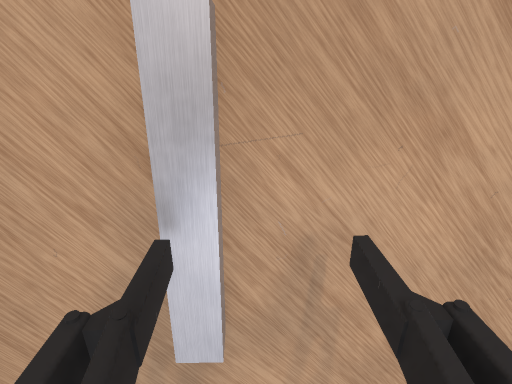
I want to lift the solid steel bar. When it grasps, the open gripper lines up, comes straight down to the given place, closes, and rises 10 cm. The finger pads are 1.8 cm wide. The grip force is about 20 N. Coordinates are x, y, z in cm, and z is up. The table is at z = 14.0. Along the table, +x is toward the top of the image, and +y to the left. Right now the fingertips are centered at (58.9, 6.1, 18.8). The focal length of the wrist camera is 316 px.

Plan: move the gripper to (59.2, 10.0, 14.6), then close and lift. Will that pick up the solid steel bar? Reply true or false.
true
